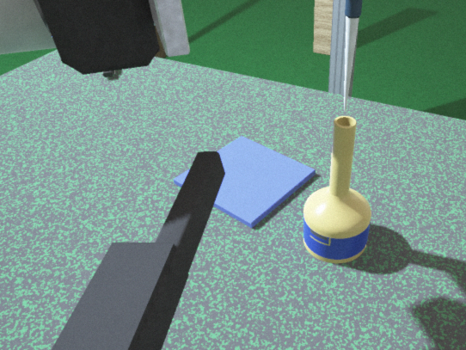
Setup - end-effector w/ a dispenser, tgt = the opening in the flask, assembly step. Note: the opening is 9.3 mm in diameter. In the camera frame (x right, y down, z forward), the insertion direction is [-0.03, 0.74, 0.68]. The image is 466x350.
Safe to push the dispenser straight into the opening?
Yes. It's lined up and straight, so slide it straight in.
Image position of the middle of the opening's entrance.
(345, 121)
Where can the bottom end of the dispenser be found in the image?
(344, 110)
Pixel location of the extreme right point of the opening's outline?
(353, 122)
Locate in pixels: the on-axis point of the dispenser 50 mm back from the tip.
(353, 12)
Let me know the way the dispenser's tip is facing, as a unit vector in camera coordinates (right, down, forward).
[-0.03, 0.74, 0.68]
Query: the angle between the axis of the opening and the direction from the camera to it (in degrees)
59°
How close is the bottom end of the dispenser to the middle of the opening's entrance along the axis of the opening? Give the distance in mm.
7 mm
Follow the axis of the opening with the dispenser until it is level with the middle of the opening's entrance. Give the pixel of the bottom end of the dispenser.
(343, 121)
